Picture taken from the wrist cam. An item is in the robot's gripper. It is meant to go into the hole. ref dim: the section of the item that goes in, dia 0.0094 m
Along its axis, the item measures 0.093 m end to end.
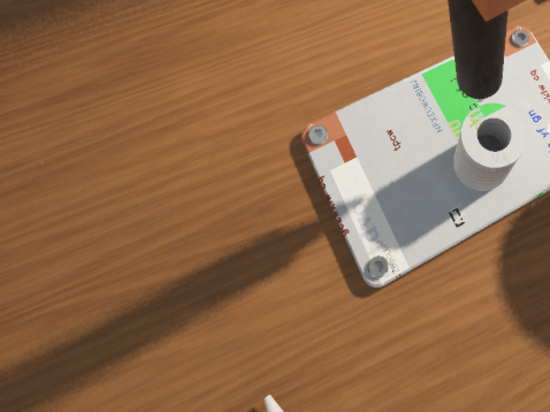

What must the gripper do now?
Swing the item's back end 5° right and 4° to the far side, pivoting on its lower end. Shift the item 7.6 mm right and 6.5 mm to the near side. Then slide it straight in.

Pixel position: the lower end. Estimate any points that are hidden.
(479, 99)

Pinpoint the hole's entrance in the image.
(494, 134)

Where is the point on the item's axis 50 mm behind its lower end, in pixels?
(478, 32)

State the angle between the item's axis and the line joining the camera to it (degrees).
17°

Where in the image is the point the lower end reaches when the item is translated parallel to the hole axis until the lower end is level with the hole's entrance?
(477, 105)
